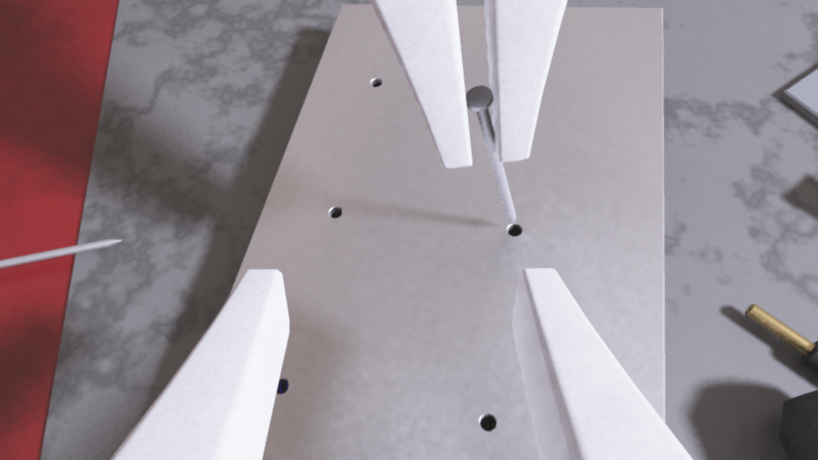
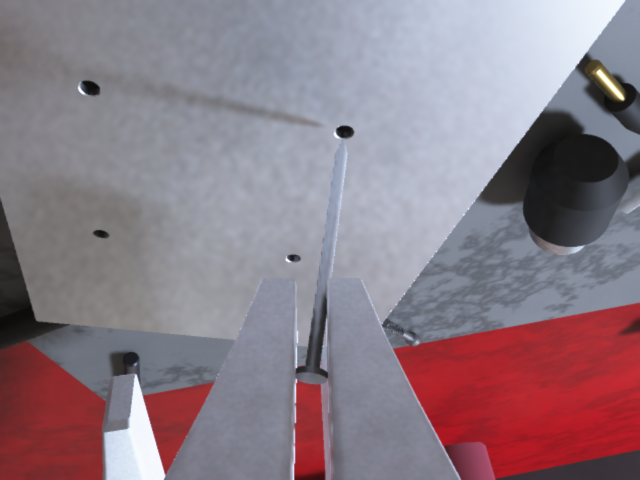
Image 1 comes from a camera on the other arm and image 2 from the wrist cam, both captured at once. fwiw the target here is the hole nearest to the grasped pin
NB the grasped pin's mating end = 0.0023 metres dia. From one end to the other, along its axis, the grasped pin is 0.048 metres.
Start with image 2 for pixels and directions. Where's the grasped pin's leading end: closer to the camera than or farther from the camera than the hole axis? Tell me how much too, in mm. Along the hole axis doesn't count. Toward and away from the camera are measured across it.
Closer, 1 mm
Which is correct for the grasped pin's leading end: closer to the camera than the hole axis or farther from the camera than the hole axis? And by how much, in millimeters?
Closer, 1 mm
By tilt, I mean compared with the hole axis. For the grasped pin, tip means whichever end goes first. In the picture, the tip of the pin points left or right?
right
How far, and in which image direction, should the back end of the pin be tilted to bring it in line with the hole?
8° to the right
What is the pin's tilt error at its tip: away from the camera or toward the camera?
The tip is off by 2° toward the camera.
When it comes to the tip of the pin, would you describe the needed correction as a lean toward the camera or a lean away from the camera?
Away
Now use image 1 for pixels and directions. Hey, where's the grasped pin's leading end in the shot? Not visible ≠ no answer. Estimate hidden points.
(513, 223)
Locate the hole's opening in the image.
(514, 230)
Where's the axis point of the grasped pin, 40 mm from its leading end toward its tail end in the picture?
(485, 123)
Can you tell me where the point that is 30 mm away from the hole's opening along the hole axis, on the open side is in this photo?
(514, 154)
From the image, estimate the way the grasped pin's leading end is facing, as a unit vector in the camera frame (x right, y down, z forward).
[0.28, 0.46, 0.84]
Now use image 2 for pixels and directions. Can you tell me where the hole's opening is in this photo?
(344, 132)
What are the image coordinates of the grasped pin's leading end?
(343, 139)
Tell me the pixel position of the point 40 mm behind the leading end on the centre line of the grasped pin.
(317, 331)
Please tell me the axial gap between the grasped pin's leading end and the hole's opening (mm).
2 mm
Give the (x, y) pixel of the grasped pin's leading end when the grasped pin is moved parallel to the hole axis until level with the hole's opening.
(342, 130)
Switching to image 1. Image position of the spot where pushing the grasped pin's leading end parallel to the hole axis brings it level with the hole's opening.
(513, 228)
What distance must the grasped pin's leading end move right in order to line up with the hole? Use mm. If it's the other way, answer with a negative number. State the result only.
0
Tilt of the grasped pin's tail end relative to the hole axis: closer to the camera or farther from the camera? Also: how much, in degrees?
Closer, 3 deg
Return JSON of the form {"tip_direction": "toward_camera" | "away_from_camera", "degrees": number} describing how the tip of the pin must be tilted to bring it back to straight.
{"tip_direction": "toward_camera", "degrees": 3}
